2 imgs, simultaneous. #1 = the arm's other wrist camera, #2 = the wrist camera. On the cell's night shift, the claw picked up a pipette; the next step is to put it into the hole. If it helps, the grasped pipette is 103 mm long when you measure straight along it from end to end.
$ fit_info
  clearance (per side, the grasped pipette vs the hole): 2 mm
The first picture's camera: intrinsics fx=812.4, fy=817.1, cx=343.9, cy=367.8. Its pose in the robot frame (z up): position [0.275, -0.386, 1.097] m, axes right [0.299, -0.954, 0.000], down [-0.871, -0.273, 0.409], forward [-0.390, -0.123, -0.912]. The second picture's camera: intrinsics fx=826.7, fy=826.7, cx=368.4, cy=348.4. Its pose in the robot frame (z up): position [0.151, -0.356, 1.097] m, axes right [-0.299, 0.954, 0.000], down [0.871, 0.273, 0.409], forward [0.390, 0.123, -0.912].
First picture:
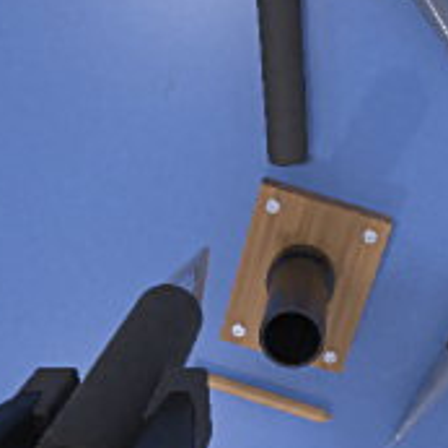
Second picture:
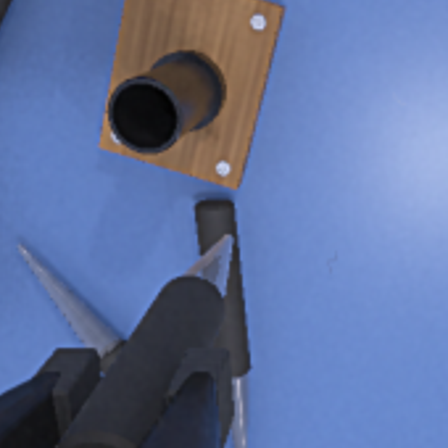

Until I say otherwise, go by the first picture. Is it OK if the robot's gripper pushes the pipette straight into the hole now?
Not yet. Move the pipette 26.9 mm right and 18.7 mm to the far side. Then slide it straight in.

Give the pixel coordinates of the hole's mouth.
(291, 338)

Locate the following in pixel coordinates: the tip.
(205, 250)

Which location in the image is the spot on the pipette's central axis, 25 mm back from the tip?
(187, 283)

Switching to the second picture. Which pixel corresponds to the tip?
(228, 238)

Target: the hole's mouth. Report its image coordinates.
(144, 116)

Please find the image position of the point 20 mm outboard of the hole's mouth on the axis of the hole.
(121, 131)

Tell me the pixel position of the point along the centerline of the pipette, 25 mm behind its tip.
(209, 273)

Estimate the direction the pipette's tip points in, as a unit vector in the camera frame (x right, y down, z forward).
[0.00, -0.41, 0.91]

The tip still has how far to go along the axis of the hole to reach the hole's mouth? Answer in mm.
10.0 mm

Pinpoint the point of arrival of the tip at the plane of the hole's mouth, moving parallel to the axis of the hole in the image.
(234, 227)

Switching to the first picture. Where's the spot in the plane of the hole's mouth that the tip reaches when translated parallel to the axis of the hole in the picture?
(212, 239)

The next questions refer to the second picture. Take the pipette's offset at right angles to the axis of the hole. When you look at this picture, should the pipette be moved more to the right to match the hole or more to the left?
left

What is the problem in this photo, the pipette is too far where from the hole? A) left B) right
B
